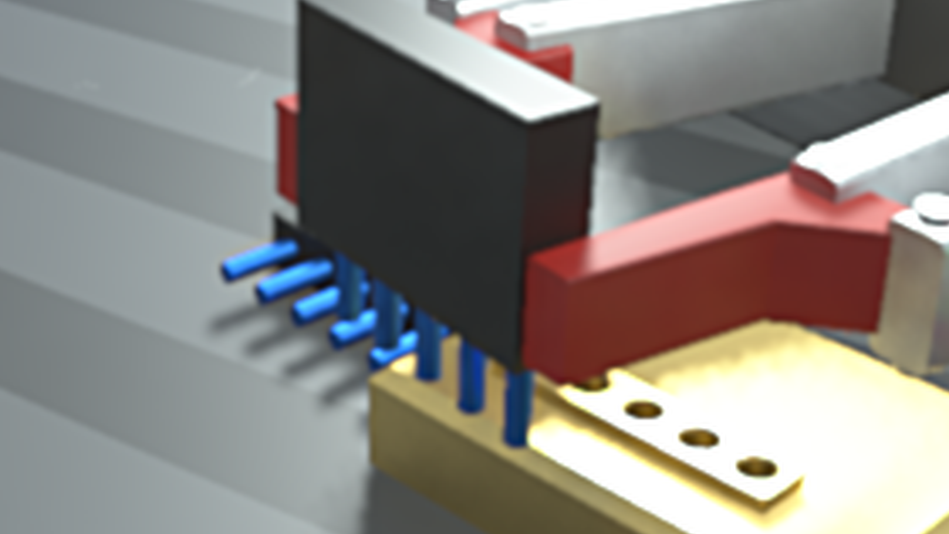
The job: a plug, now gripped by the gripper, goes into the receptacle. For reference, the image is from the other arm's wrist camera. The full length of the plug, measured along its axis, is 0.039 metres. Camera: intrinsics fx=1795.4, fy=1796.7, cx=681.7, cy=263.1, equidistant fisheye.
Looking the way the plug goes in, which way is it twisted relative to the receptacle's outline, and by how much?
Clockwise, 8°
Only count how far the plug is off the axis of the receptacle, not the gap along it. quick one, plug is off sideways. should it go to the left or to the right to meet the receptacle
to the right
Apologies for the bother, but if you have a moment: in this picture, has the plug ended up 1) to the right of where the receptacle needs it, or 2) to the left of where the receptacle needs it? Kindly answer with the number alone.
2
